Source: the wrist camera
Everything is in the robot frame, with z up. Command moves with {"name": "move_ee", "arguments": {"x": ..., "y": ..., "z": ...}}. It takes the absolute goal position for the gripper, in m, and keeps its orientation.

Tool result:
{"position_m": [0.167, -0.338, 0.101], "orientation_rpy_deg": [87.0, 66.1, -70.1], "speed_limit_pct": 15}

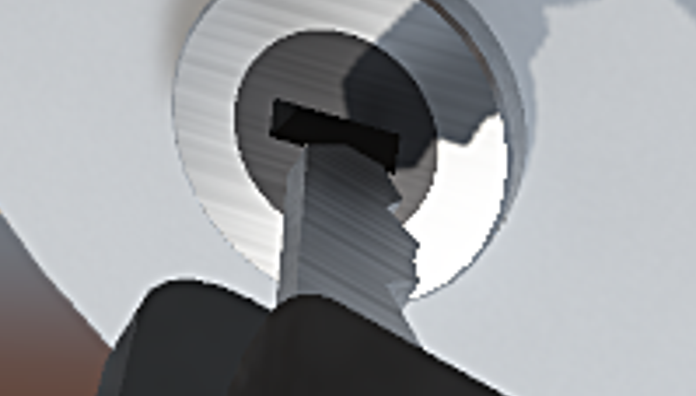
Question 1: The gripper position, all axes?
[0.167, -0.338, 0.101]
